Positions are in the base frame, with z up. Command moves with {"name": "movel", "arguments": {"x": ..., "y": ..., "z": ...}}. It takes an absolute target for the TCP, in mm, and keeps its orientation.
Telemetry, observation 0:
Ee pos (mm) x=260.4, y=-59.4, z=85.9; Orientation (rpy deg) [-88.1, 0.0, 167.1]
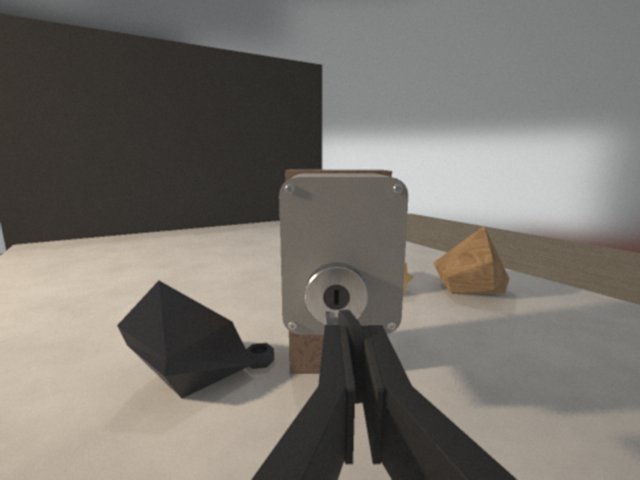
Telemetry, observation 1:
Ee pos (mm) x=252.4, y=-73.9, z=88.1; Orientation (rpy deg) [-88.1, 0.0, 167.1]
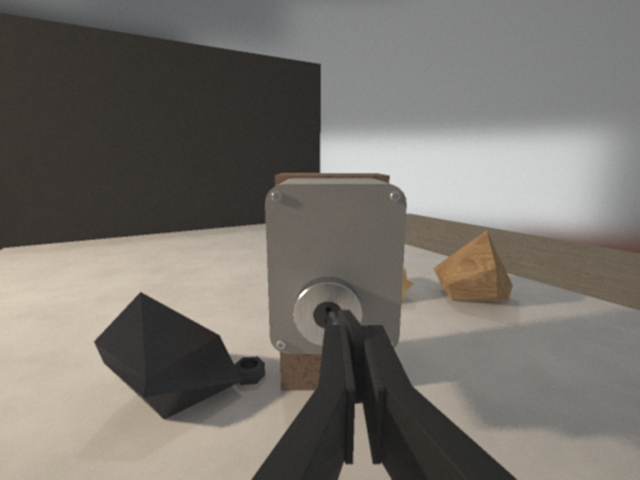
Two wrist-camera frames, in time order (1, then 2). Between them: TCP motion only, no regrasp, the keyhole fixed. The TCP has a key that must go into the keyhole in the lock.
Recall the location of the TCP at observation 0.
x=260.4, y=-59.4, z=85.9
